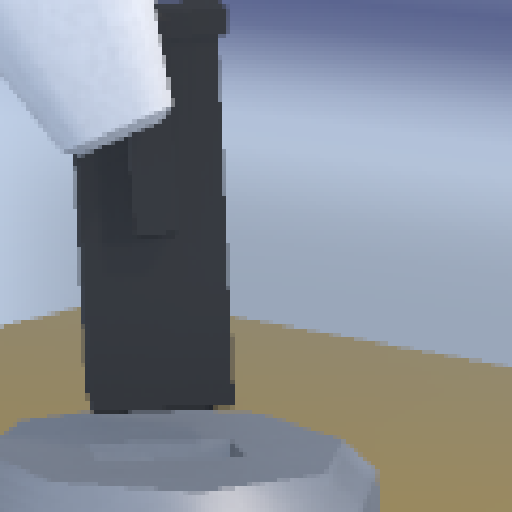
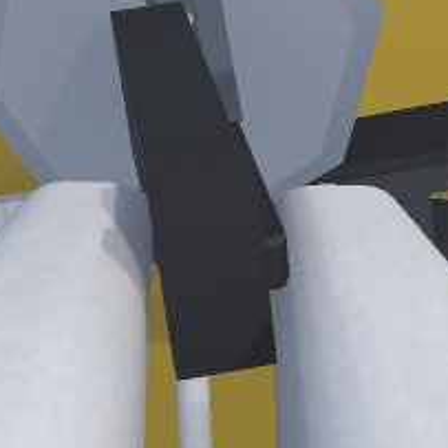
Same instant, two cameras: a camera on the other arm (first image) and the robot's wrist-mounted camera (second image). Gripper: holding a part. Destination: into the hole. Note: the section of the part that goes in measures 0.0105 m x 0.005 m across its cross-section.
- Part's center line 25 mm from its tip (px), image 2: (202, 235)
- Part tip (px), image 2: (155, 76)
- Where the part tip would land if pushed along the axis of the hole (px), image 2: (156, 63)
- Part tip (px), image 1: (158, 401)

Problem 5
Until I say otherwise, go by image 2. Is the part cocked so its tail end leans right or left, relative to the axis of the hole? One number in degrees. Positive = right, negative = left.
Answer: +6.4
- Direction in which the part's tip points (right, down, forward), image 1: [0.07, 0.99, 0.10]
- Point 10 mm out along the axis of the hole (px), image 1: (161, 313)
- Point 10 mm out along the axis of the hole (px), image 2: (197, 106)

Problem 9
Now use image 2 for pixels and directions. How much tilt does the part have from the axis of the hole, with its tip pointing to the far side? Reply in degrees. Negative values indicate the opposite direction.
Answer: -1.3

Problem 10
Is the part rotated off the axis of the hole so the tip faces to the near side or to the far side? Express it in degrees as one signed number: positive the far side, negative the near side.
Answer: -1.3
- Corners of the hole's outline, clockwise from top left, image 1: (85, 443), (230, 439), (246, 456), (96, 461)
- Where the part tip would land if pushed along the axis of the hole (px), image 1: (159, 441)

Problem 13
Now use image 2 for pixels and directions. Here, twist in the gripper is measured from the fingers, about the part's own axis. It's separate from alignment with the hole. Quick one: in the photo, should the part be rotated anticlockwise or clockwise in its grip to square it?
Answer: It should be rotated clockwise in its grip.

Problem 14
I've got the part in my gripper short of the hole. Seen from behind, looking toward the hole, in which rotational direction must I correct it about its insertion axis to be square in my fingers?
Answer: Clockwise
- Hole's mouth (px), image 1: (164, 450)
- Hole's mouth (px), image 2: (194, 58)
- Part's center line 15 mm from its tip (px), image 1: (149, 205)
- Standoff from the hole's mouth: 3.0 mm

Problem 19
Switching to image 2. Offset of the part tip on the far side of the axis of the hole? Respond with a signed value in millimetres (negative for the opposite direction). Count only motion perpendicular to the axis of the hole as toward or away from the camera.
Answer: +0.4

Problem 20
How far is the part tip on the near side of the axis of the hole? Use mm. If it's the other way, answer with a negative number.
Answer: -0.4

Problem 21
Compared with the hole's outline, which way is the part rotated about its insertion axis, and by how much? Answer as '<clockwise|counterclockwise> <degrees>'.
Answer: clockwise 3.7

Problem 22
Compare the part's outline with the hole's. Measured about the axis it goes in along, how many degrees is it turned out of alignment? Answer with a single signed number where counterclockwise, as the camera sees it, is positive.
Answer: -3.7 degrees

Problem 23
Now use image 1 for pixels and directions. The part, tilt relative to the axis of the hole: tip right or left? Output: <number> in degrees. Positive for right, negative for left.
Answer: +1.4
